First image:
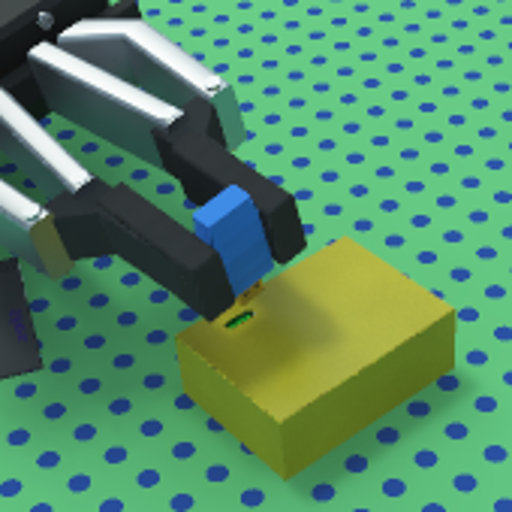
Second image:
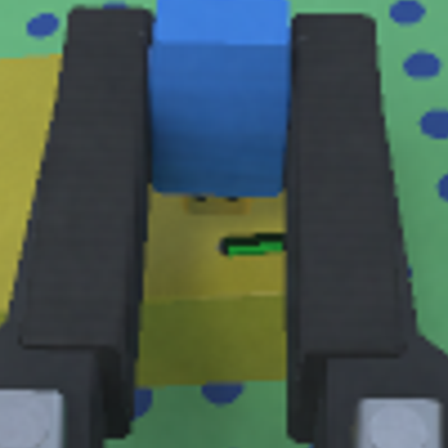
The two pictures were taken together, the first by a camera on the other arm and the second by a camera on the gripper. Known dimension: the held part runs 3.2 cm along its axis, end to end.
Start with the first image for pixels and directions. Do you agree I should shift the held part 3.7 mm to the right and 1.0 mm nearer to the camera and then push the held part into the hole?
No. That move goes the wrong way. Swing the held part's top 8° to the right and 5° further from the camera, pivoting on its tip. Move the held part 3.7 mm to the left and 1.0 mm nearer to the camera. Then push it straight in.
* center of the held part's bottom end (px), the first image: (251, 296)
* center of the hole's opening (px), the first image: (239, 319)
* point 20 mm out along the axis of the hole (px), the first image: (231, 258)
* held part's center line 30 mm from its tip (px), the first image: (222, 210)
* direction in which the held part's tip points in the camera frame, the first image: [0.20, 0.63, 0.75]
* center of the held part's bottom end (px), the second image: (216, 207)
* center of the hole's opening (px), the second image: (253, 244)
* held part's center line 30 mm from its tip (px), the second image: (222, 30)
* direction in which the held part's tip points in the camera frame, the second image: [-0.04, 0.68, 0.73]
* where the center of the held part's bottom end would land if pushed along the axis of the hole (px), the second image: (224, 237)
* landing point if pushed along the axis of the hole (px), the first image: (253, 315)
